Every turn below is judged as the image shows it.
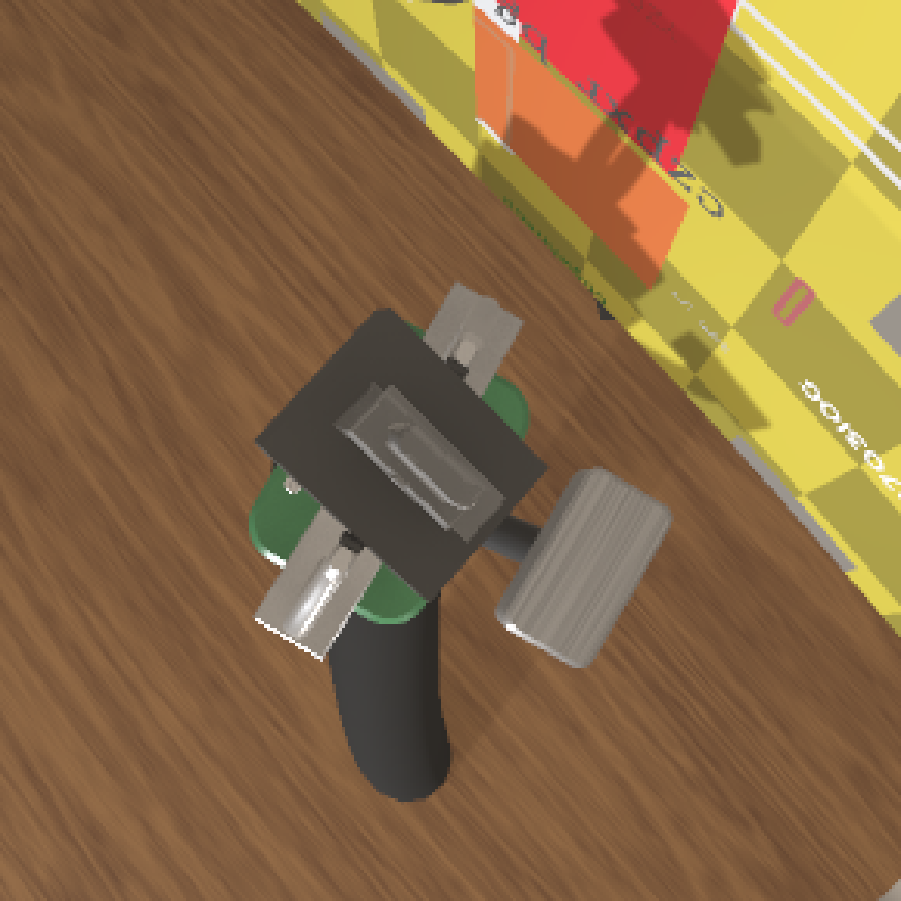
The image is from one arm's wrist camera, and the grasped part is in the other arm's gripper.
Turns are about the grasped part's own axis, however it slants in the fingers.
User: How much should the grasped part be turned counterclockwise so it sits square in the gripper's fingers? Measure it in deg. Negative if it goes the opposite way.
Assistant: 12
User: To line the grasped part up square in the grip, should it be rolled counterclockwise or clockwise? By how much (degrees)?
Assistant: 12° counterclockwise
